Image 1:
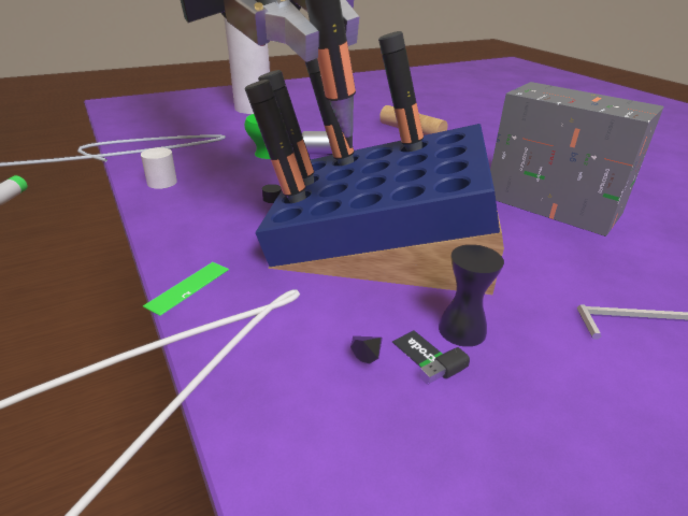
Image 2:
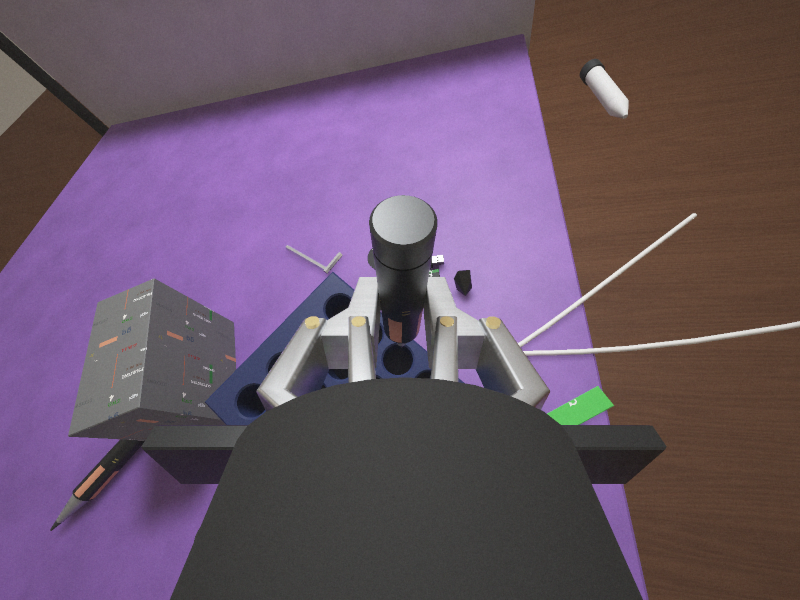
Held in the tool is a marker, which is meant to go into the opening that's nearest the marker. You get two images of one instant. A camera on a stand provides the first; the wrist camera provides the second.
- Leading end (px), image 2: (401, 345)
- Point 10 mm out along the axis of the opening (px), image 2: (397, 358)
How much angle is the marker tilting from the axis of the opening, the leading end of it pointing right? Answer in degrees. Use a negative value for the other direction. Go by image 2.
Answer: 0
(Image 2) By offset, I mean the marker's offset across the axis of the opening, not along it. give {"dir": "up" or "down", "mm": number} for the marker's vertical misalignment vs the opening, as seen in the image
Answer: {"dir": "up", "mm": 4.9}
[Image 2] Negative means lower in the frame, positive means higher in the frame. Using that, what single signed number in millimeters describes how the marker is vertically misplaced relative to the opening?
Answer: +4.9 mm
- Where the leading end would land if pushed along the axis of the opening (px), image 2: (400, 352)
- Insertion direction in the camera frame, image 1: [0.27, 0.83, 0.49]
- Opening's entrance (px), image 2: (397, 359)
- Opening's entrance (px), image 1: (365, 199)
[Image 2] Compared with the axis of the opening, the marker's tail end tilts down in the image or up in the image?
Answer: Up
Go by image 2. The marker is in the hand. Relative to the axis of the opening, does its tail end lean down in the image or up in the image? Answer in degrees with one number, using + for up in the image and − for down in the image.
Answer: 9
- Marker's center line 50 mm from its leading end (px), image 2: (401, 315)
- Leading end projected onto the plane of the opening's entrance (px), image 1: (366, 202)
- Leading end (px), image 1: (350, 147)
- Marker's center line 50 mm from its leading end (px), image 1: (336, 70)
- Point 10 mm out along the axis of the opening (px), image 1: (361, 186)
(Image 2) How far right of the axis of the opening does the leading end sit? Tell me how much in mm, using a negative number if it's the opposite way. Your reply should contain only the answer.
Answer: 2.2
